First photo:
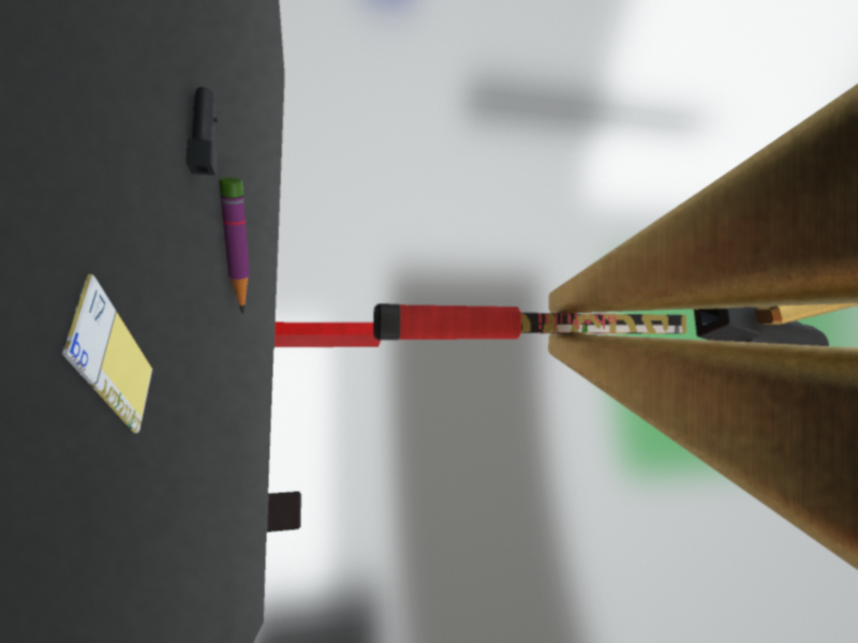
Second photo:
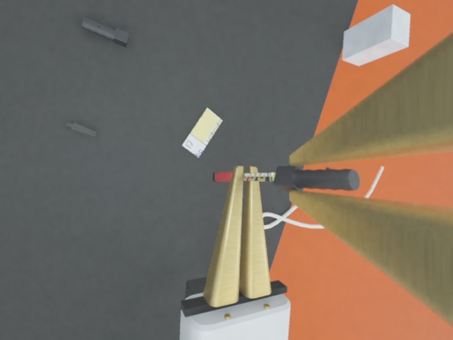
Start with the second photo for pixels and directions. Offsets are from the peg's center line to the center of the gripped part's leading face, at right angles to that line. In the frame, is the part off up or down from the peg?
down
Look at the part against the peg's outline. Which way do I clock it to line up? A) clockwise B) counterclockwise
B
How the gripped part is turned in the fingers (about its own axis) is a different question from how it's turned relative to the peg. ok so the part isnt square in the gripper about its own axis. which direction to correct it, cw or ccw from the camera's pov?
ccw
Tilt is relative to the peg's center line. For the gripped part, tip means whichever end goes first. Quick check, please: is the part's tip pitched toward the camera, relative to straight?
Yes
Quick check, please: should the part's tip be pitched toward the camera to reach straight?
No
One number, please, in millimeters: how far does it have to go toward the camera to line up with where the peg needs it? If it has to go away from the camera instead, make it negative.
-3.4 mm
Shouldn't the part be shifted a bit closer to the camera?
No
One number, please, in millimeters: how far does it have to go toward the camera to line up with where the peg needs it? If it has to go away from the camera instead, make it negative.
-3.4 mm
